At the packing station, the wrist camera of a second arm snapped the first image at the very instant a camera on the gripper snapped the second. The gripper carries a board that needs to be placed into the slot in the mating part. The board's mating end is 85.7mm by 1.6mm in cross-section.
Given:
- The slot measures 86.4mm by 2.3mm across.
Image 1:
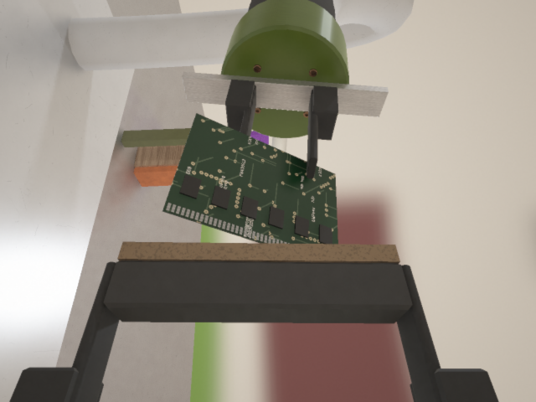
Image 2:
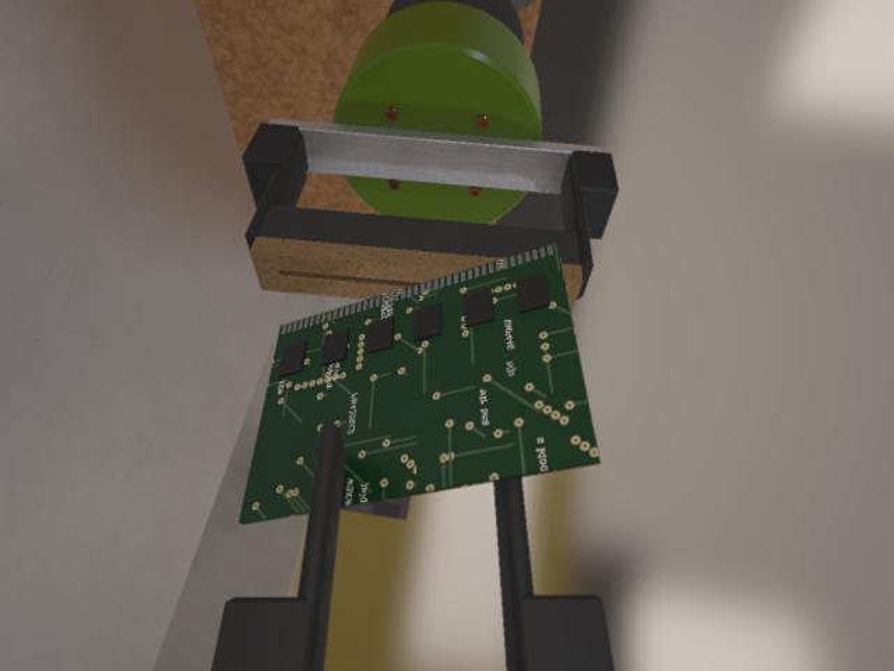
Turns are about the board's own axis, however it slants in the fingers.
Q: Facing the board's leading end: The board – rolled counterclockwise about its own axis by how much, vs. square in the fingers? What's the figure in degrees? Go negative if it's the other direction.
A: -26

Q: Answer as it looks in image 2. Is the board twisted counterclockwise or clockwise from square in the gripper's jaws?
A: counterclockwise
